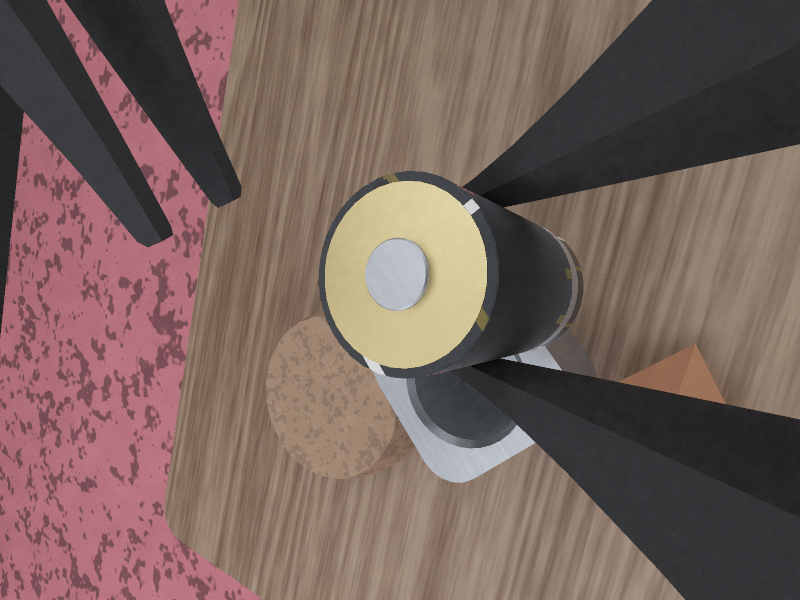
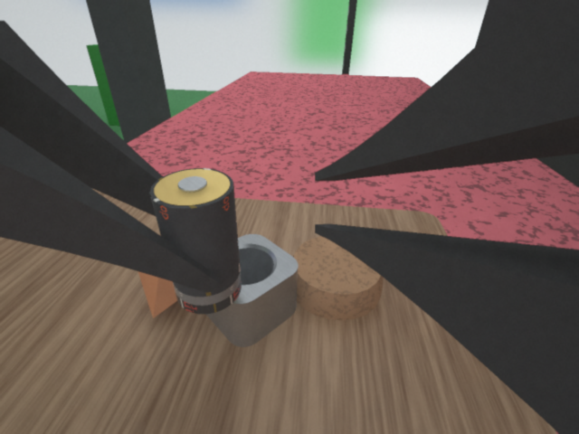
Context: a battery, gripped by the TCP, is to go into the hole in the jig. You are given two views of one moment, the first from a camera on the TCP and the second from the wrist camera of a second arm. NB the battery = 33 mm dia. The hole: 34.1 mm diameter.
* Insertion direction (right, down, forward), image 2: [-0.01, 0.85, 0.53]
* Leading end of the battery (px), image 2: [209, 288]
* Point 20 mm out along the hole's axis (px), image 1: [433, 396]
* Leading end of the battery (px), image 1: [517, 287]
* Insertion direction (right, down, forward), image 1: [0.49, -0.03, 0.87]
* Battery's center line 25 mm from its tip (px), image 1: [482, 283]
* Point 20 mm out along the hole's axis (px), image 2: [244, 236]
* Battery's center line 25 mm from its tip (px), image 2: [203, 252]
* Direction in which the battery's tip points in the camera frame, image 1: [0.50, 0.01, 0.87]
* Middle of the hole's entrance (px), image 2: [246, 262]

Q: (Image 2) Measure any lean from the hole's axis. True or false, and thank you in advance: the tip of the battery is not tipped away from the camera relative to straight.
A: False

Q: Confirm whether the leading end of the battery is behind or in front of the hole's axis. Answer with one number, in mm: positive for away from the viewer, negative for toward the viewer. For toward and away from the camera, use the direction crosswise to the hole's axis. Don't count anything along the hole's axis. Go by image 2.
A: -25.6
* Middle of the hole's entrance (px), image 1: [463, 383]
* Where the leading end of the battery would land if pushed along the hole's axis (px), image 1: [527, 287]
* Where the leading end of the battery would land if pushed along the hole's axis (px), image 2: [211, 299]

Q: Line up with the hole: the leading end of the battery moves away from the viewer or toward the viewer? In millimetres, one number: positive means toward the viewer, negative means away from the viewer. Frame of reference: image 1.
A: -25.9

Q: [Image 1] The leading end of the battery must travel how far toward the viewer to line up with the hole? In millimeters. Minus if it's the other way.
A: -25.9
